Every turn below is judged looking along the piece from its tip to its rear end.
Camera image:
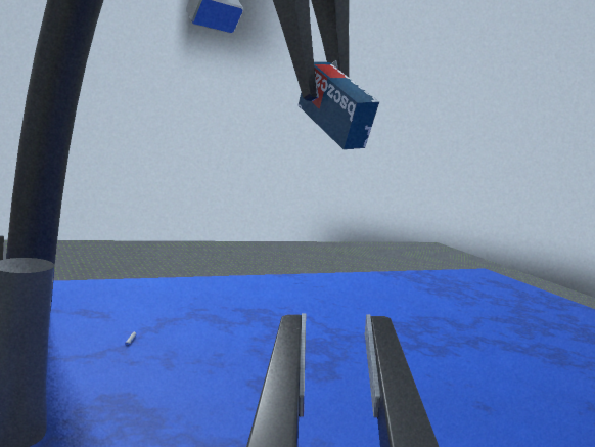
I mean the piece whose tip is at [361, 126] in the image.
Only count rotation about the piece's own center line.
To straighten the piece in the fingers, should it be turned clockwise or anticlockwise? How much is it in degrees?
Clockwise, 9 deg
